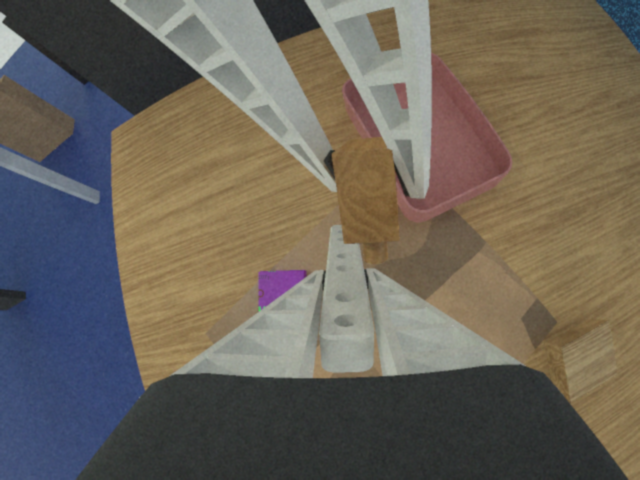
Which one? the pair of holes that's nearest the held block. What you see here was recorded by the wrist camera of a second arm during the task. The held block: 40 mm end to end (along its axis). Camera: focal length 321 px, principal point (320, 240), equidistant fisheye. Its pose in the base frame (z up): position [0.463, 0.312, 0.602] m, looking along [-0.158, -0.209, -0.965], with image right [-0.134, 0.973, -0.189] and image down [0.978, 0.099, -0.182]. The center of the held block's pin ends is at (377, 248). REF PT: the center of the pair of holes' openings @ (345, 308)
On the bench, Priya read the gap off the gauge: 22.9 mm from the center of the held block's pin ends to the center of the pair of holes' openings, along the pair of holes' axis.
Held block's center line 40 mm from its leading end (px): (366, 143)
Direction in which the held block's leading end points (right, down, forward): [0.14, 0.92, 0.37]
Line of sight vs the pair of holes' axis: 61.1 degrees
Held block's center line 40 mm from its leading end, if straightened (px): (374, 142)
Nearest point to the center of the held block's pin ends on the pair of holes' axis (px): (344, 253)
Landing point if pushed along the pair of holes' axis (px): (376, 301)
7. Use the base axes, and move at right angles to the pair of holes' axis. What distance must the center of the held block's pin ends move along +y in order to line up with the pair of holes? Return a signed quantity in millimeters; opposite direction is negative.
-11.9
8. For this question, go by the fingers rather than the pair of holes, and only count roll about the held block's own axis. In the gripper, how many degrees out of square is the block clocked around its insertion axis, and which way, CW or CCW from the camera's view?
26.2° CCW
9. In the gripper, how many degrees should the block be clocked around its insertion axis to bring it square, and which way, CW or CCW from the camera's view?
26.2° CW
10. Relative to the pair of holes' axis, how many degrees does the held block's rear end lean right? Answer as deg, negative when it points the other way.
-4.3
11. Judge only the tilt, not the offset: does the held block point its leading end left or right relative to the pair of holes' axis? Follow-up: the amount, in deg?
Right, 4.3 degrees
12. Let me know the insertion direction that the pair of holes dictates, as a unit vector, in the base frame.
[0.88, 0.09, -0.46]
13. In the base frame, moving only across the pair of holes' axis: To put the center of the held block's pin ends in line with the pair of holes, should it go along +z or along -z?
+z
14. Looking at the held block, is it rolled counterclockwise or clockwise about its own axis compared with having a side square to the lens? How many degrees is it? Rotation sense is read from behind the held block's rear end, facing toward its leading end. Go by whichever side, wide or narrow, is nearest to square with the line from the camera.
Clockwise, 4.7 degrees
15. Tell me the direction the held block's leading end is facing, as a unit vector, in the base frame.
[0.82, 0.15, -0.55]
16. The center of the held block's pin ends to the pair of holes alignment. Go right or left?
Left
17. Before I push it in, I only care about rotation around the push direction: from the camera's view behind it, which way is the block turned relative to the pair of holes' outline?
Clockwise
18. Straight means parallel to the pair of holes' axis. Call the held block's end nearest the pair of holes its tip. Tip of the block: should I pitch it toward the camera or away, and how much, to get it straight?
Toward, 5.6°
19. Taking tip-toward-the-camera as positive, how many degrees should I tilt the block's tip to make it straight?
5.6 degrees
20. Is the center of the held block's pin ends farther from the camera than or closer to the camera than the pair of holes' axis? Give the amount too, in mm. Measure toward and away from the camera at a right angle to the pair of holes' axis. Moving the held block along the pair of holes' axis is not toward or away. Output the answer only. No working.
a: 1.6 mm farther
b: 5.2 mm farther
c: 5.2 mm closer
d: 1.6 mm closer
b
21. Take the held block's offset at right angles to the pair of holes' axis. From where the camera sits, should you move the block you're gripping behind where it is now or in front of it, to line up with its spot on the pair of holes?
In front
